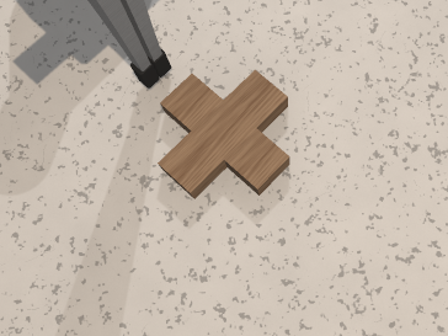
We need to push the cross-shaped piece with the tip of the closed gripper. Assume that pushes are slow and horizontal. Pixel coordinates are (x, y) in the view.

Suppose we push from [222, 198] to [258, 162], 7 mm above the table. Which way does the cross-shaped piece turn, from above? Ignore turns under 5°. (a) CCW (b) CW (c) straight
a
